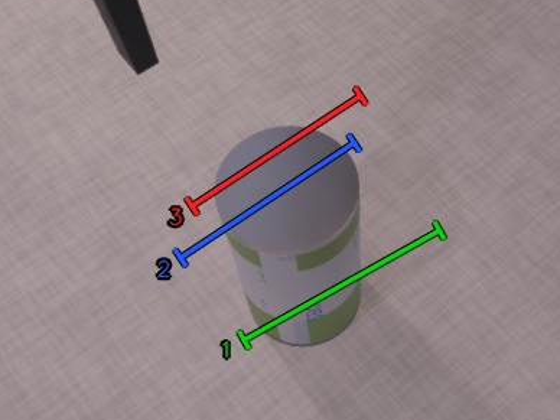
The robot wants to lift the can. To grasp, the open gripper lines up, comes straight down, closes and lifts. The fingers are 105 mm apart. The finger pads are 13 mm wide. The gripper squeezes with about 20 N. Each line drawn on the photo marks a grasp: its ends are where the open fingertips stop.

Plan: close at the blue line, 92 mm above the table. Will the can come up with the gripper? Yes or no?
Yes
